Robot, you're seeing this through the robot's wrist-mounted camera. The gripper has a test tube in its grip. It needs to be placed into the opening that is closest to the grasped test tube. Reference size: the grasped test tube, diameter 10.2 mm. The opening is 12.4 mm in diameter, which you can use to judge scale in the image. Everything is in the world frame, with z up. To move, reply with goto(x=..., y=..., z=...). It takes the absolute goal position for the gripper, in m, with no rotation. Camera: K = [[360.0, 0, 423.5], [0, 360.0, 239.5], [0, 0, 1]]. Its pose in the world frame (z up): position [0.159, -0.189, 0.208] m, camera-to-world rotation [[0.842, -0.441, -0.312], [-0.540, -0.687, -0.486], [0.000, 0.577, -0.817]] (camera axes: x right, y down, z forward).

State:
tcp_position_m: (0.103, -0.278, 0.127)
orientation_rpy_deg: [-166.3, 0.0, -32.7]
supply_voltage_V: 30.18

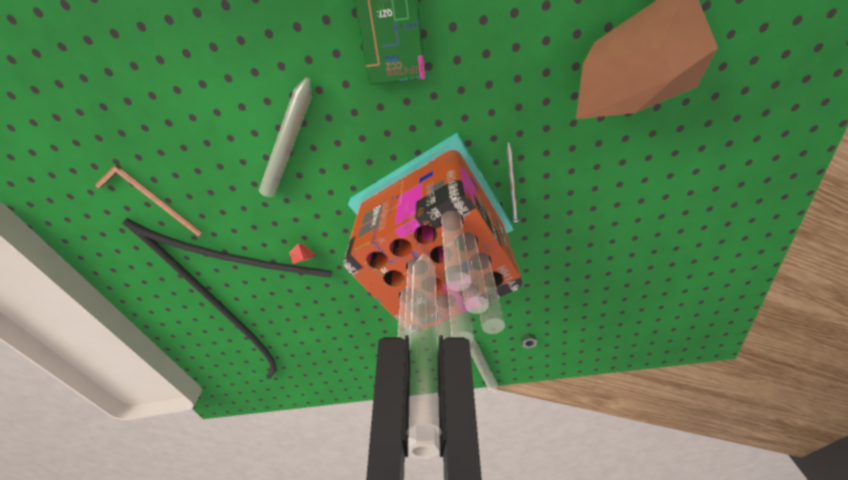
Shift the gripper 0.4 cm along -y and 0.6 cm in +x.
goto(x=0.109, y=-0.282, z=0.127)
